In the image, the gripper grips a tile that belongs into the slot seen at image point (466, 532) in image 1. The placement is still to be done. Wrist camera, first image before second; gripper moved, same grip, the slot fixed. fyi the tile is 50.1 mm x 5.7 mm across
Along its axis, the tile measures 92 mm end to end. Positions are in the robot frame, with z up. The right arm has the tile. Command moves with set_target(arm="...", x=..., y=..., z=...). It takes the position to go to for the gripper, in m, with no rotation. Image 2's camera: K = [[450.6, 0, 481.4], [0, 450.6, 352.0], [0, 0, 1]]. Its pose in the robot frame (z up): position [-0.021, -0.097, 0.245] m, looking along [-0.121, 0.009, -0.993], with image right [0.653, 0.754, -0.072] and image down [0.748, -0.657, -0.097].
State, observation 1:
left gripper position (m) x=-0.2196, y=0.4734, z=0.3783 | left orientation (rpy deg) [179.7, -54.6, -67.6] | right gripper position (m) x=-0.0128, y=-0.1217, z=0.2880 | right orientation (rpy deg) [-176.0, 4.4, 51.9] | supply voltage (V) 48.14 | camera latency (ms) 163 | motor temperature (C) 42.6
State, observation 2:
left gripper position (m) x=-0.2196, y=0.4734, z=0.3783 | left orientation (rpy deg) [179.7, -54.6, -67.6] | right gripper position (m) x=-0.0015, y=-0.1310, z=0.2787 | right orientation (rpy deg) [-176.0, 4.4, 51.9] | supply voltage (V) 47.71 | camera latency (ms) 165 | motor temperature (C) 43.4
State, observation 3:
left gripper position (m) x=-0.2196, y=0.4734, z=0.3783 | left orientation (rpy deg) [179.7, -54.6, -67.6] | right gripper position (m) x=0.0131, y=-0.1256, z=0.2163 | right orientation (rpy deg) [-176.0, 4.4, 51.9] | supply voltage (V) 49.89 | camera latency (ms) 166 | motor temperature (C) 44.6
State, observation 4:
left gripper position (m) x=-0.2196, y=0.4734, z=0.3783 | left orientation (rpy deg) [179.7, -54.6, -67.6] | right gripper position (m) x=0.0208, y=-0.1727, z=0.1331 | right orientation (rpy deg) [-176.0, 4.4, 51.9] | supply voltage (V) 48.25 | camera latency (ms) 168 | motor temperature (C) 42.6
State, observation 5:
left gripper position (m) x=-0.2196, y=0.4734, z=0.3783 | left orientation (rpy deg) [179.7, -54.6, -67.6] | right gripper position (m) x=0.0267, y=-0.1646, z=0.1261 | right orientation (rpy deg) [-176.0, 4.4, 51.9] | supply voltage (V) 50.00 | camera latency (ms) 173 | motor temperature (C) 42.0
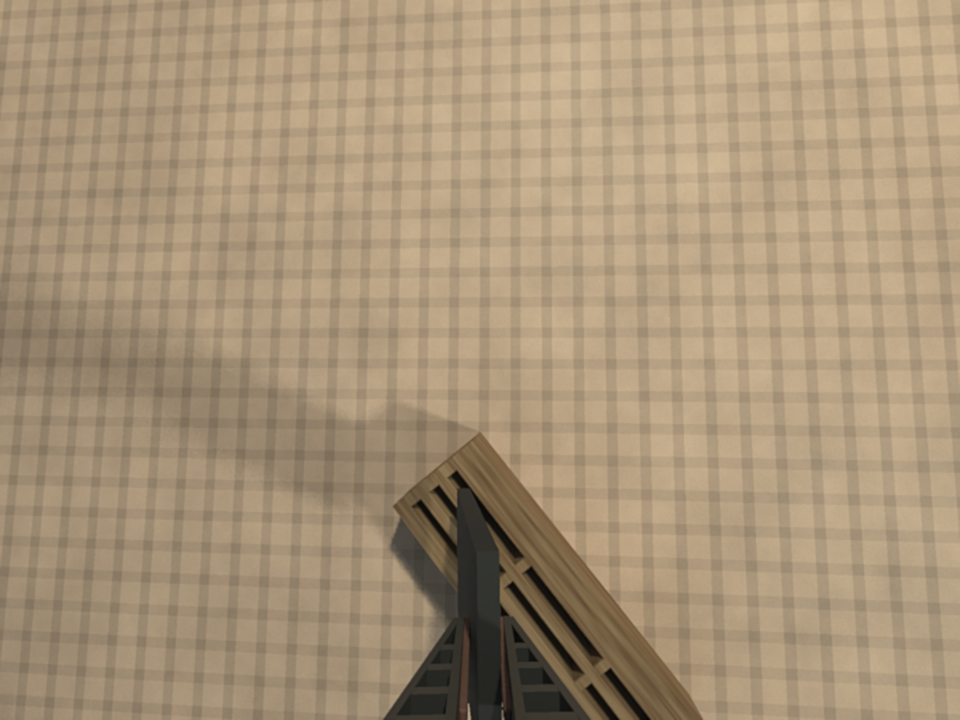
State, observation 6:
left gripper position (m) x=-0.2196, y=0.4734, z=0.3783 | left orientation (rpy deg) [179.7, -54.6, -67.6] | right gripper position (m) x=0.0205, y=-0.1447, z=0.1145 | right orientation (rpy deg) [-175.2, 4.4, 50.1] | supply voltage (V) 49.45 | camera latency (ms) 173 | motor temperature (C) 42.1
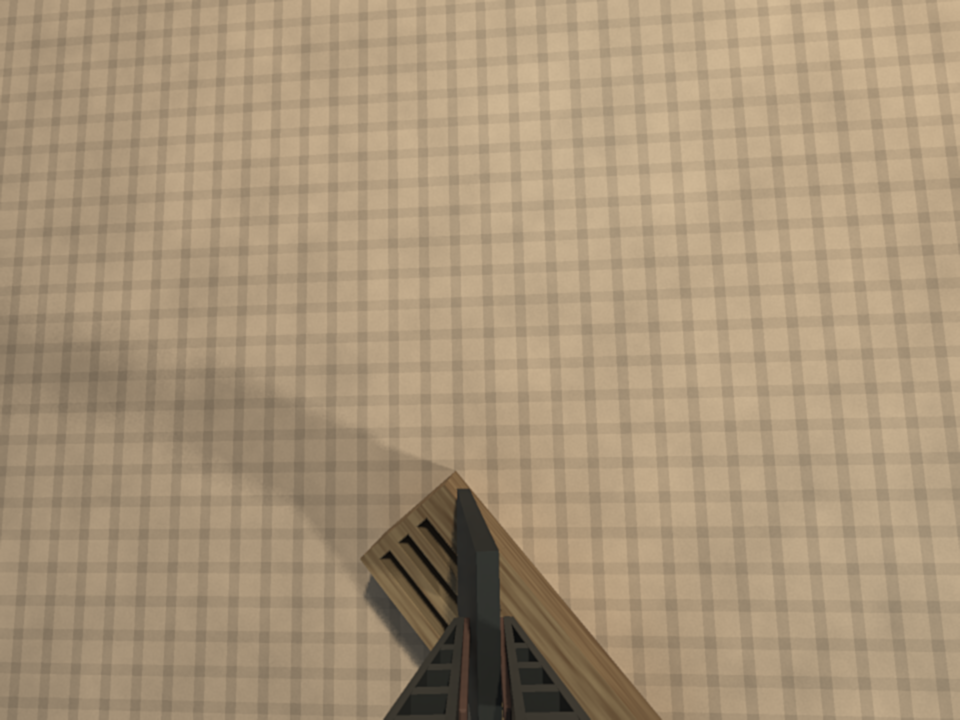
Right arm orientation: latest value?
[-175.2, 4.4, 50.1]
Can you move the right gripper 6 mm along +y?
set_target(arm="right", x=0.0205, y=-0.1387, z=0.1145)
